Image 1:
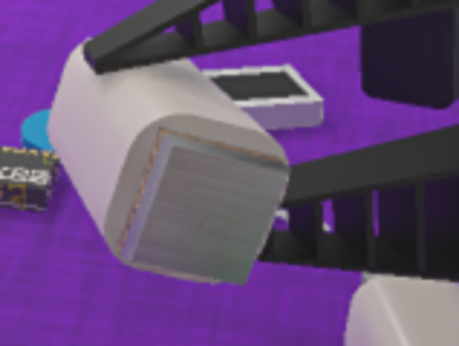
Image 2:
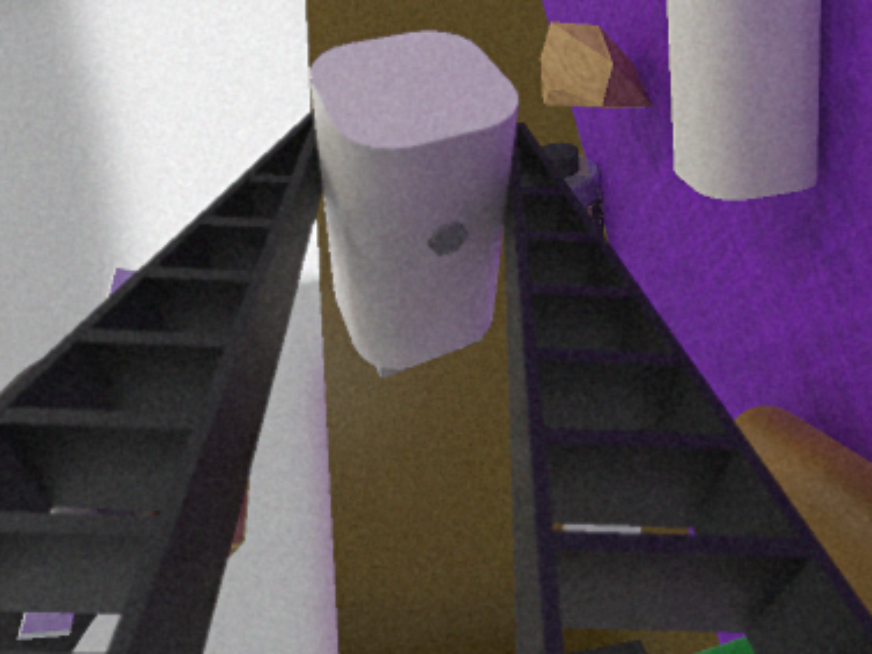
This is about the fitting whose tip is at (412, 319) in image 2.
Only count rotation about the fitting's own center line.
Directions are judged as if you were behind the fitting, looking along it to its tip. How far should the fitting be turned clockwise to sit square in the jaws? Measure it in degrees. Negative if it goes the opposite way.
+26
